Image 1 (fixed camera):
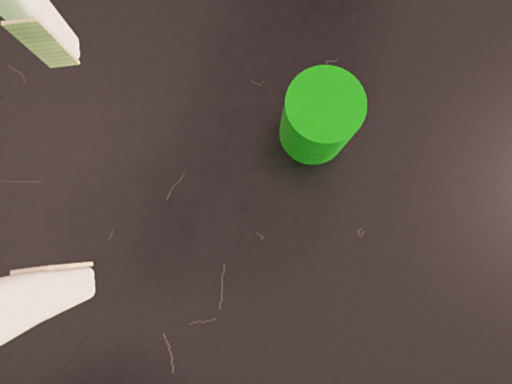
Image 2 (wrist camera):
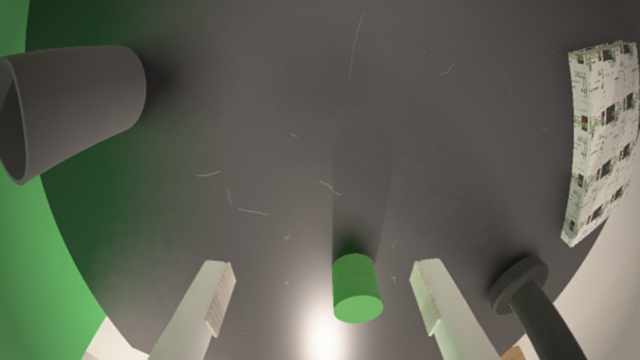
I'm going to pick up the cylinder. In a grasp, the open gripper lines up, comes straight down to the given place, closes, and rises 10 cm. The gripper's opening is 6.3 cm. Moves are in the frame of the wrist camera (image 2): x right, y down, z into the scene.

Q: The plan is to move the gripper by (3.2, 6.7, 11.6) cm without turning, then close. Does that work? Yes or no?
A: No
